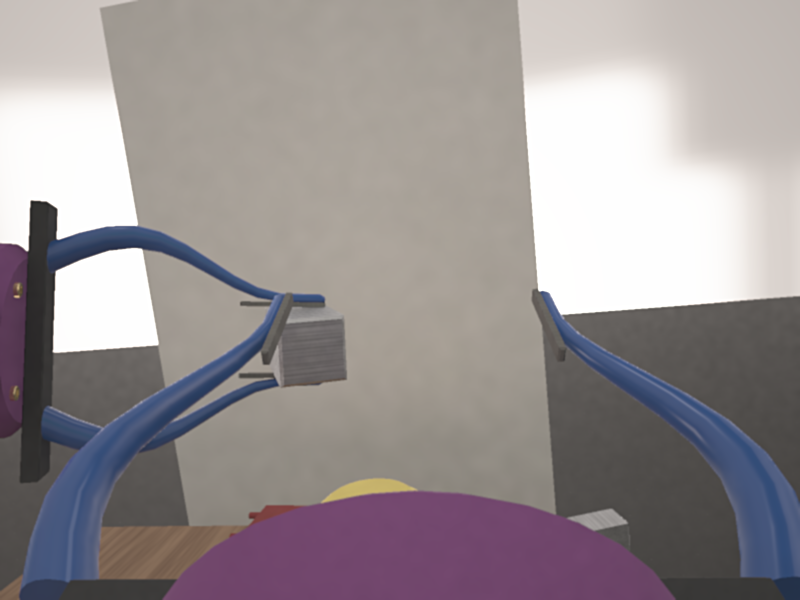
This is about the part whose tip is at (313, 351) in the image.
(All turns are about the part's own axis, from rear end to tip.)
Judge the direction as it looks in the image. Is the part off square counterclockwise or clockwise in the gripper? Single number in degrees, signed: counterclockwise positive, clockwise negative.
5.4
